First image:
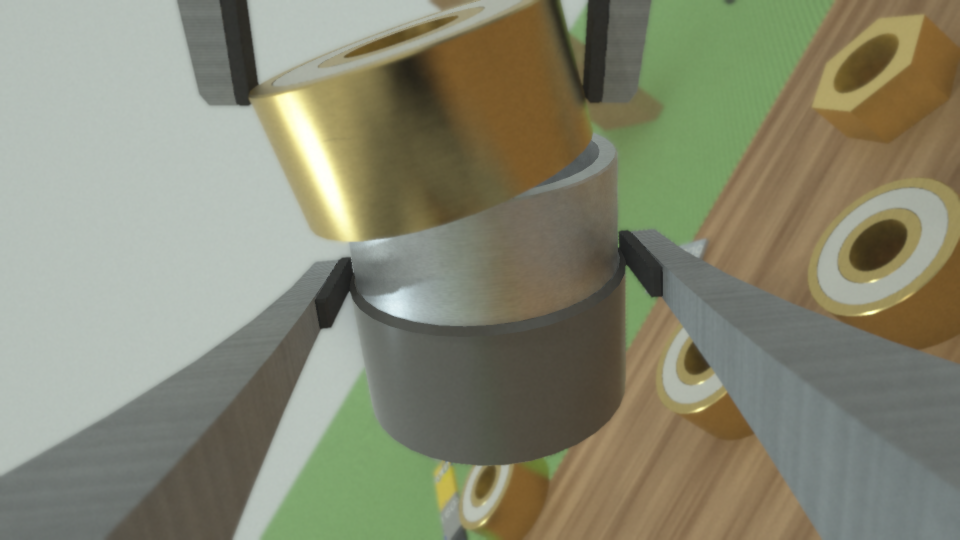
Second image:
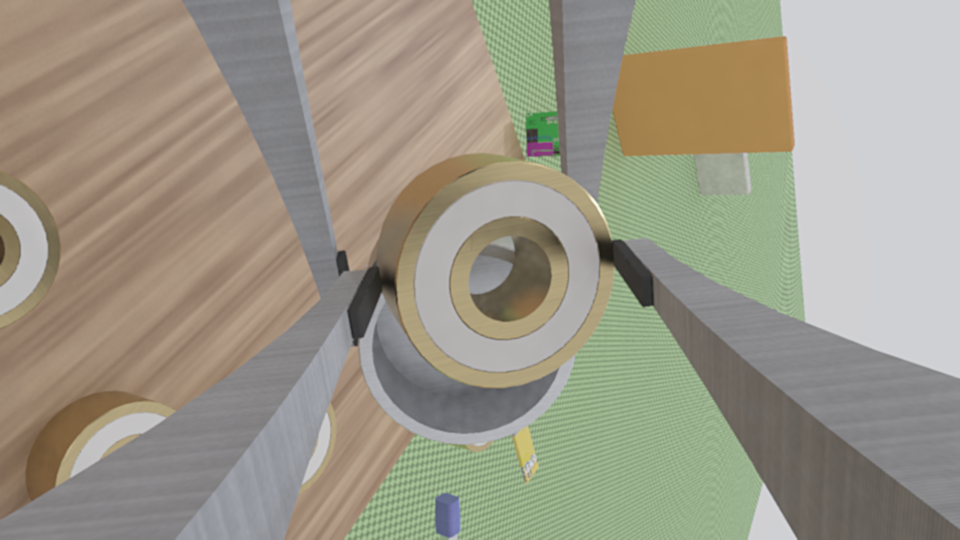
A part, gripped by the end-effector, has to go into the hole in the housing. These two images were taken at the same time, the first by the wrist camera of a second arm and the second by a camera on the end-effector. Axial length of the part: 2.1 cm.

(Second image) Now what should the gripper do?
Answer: Tilt the part's rear end 13° left, pivoting on its leading end. Move the part 7.5 mm left and 22.9 mm farther from the camera. Then push it straight in.
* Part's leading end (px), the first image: x=448, y=169
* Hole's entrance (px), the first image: x=476, y=157
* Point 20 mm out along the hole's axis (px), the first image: x=465, y=47
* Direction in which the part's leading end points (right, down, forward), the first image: [0.31, 0.86, 0.42]
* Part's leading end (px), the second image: x=478, y=256
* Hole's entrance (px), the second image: x=469, y=347
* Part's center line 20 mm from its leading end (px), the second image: x=509, y=278
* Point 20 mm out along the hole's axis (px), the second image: x=477, y=384
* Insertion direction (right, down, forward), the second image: [-0.10, -0.28, 0.96]
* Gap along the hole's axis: 5.1 mm
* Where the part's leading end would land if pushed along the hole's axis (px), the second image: x=476, y=250
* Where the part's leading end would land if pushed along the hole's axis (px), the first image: x=451, y=200

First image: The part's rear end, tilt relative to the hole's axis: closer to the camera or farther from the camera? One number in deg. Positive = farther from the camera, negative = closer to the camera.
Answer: 0
